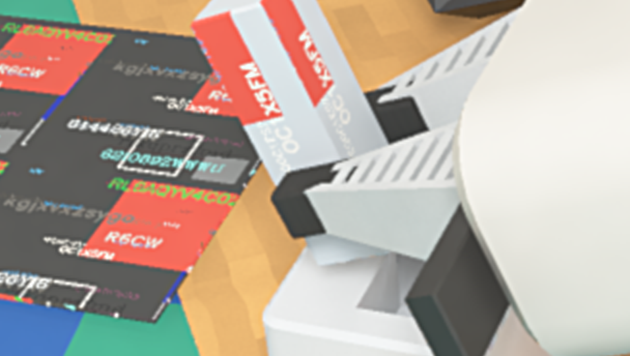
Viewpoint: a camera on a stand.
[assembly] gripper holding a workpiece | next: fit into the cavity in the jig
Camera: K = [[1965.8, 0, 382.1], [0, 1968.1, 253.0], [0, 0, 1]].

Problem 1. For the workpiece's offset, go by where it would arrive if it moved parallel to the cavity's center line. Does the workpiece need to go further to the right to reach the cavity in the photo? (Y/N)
Y
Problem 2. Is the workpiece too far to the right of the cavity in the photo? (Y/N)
N
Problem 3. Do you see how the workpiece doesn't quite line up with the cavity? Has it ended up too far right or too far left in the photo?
It's ended up too far left.
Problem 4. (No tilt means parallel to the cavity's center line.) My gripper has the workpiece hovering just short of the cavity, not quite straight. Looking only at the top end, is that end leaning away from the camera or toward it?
Away from the camera.
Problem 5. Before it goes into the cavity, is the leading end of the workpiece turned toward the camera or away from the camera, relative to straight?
toward
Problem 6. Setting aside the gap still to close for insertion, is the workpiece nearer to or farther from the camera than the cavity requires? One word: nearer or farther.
farther
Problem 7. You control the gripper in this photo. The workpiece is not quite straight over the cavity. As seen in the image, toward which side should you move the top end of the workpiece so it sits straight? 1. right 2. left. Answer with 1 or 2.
1
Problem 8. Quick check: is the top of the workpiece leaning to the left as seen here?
Yes.
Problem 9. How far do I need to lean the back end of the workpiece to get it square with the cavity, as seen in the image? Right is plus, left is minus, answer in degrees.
20°
